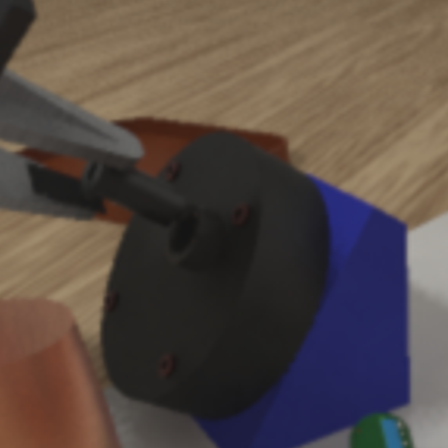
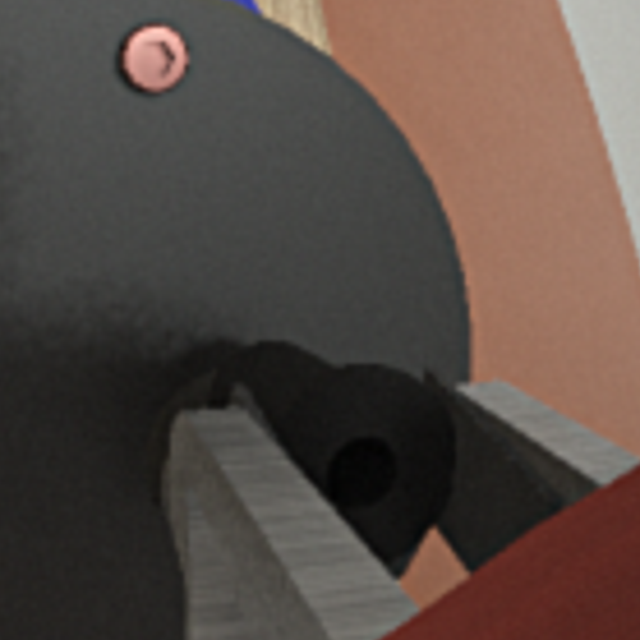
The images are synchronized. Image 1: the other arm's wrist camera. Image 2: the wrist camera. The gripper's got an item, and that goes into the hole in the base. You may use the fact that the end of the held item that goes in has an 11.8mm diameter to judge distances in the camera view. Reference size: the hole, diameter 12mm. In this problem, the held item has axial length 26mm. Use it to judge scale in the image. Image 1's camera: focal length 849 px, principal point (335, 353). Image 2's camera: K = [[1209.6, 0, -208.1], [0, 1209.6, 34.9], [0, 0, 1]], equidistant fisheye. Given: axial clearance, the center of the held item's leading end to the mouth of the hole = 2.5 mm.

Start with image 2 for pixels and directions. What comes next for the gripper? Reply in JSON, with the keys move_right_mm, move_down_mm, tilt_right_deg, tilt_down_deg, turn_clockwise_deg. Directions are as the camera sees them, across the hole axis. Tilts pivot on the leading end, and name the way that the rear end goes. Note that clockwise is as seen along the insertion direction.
{"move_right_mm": 0.0, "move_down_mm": 8.6, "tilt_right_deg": 1, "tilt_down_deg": 4, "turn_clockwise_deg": 0}
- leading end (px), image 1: (172, 208)
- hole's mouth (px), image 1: (182, 232)
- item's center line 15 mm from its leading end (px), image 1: (127, 186)
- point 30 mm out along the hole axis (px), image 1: (88, 191)
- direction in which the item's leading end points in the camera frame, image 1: [0.75, 0.31, 0.58]
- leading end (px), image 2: (268, 402)
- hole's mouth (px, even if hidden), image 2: (254, 479)
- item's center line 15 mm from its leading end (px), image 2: (317, 439)
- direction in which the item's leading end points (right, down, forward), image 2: [0.11, 0.09, 0.99]
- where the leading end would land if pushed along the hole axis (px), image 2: (261, 395)
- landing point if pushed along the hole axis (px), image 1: (179, 212)
